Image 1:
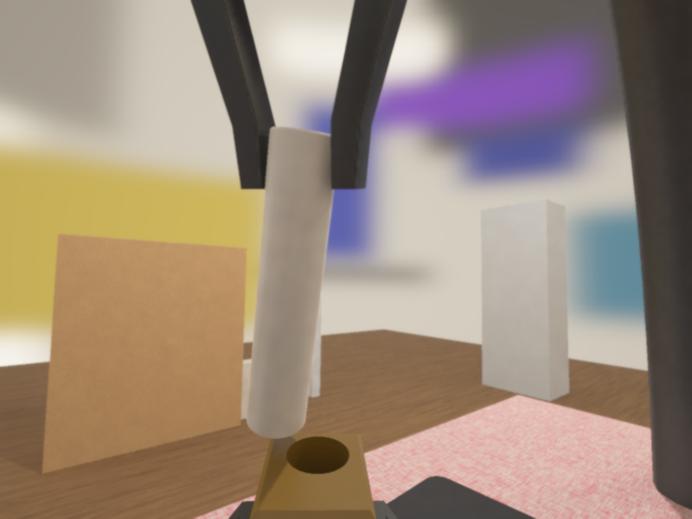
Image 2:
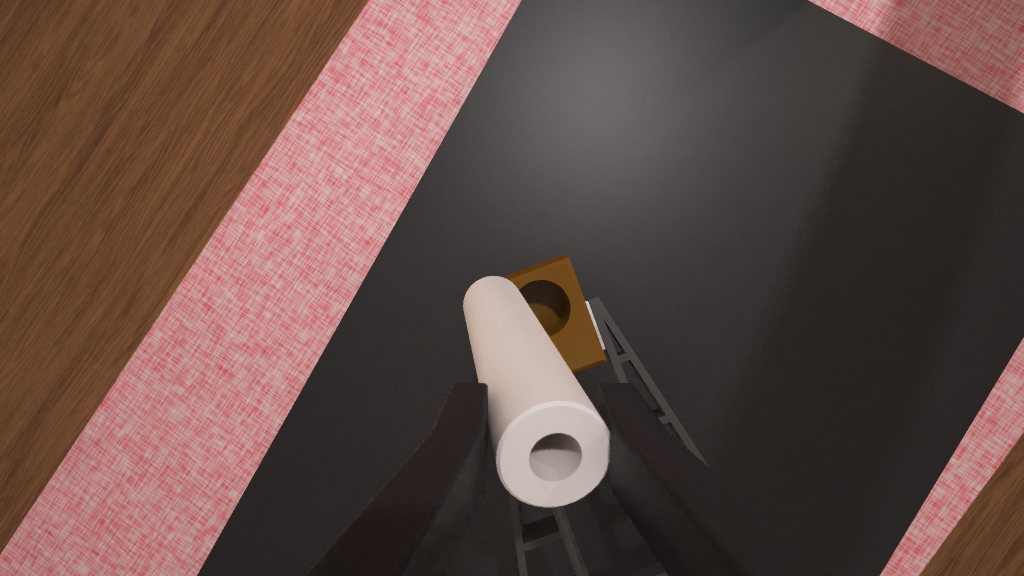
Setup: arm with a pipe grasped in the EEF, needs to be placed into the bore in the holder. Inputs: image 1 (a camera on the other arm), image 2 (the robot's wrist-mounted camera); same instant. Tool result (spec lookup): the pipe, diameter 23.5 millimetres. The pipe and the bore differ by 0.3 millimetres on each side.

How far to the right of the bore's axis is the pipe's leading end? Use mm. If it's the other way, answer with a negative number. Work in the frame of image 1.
-16.8
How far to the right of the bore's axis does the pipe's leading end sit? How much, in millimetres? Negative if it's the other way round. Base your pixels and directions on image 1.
-16.8
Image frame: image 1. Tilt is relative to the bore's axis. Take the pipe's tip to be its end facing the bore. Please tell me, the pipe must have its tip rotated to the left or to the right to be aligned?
To the right.
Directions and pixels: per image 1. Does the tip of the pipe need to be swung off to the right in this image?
Yes.
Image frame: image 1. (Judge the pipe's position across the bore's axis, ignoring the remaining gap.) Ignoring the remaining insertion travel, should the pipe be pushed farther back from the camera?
No.
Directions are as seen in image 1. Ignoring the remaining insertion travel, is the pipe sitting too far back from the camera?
Yes.
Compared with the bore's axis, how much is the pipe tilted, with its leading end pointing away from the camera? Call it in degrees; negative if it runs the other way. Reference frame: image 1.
11
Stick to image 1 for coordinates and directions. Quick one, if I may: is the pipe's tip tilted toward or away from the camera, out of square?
Away
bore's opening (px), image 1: [318, 453]
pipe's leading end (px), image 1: [276, 417]
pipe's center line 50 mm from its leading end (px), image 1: [288, 302]
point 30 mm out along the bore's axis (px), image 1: [320, 377]
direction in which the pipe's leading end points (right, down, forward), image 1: [-0.13, 0.96, 0.23]
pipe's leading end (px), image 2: [492, 304]
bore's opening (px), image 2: [541, 309]
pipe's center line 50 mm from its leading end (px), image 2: [511, 349]
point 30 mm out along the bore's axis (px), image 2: [546, 320]
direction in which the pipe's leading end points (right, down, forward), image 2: [-0.14, -0.24, 0.96]
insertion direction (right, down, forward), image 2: [0.00, -0.10, 0.99]
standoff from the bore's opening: 9.1 mm
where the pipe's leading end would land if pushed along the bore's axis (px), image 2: [493, 301]
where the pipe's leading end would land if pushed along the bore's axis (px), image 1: [275, 439]
